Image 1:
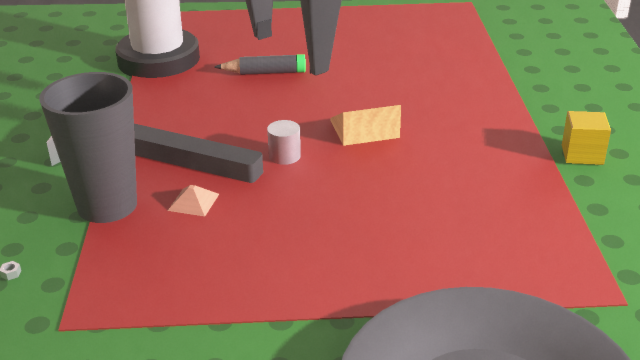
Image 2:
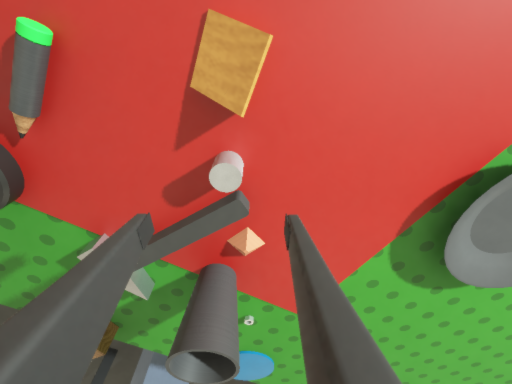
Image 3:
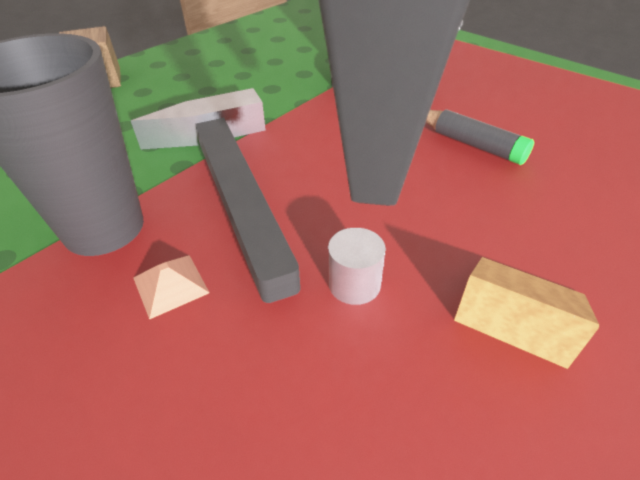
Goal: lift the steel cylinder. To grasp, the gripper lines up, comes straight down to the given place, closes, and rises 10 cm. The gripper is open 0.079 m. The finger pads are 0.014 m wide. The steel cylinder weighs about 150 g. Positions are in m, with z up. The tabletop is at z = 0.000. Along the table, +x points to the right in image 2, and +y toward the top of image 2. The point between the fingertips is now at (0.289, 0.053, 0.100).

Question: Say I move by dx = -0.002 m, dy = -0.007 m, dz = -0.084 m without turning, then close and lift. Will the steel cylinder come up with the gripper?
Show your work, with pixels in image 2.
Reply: Open fingertips: (186, 172) and (272, 172)
Their height above the table: 0.017 m
Way in: clear.
The fingers overlap it by 0.012 m from their tips.
Width at the pads: 0.028 m
Once gripped, the pads press on it head-on.
Weight: about 150 g
Center of mass: (227, 171), 0.000 m horizontally from the middle of where it's gripped
The pads can hold that.
Answer: Yes
